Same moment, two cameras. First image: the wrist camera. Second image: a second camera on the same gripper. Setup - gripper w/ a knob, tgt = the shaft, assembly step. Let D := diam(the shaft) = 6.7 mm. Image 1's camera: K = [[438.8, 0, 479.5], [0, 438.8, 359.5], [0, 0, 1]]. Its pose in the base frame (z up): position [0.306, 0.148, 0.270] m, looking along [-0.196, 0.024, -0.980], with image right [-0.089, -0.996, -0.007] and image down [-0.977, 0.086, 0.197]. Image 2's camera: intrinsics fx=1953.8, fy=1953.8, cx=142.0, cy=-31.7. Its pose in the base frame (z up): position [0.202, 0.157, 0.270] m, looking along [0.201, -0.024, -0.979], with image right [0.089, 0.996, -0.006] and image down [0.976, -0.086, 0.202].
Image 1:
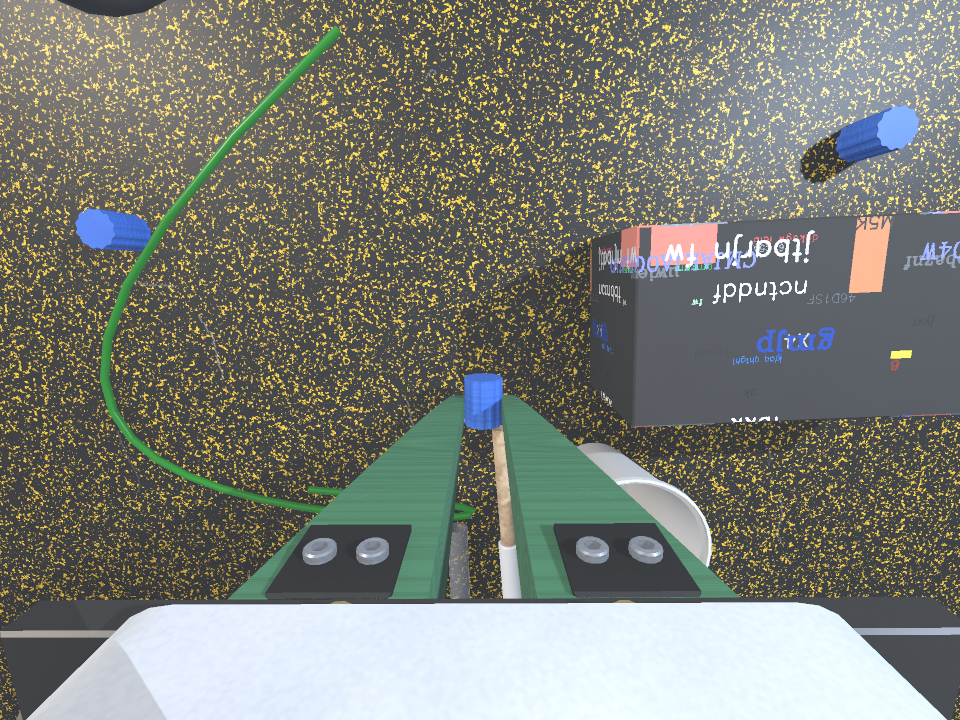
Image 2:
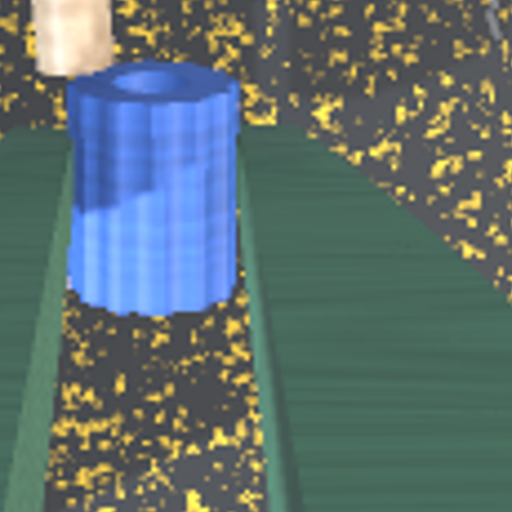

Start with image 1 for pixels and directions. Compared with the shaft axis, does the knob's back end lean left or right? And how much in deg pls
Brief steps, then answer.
Leading end at [483, 423]
10 mm back along its center line: [483, 399]
If it were straight, that would be at [481, 399]
The difference has a component of 2.0 px right
At about 2.53 px/mm, that's 2.0 / 2.53 = 0.8 mm
Its back end leans asin(0.8 / 10) = 5° that way, so its leading end points left
Final answer: 5° right
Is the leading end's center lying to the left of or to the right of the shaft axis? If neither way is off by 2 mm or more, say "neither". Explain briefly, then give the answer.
Leading end at [483, 423], shaft at [500, 428]
Gap along the axis ≈ 2.3 mm
Pushed straight on, it lands at [483, 428]
Its miss has a component of 16.2 px left
Scale that way ≈ 2.5 px/mm
Offset = 16.2 / 2.5 = 6.5 mm
Final answer: Left
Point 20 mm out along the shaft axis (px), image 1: [496, 379]
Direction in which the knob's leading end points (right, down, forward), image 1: [0.00, 0.98, 0.19]
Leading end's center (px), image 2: [152, 82]
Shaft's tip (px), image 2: [76, 65]
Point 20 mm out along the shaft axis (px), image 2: [96, 280]
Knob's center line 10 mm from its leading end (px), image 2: [152, 190]
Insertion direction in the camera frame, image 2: [-0.08, -0.98, -0.20]
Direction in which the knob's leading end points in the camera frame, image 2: [0.00, -0.98, -0.21]
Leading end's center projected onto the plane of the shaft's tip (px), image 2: [150, 57]
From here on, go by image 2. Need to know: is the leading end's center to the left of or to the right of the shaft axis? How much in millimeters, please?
6.5 mm right
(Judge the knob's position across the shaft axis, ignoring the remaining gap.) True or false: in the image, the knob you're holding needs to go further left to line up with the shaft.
True
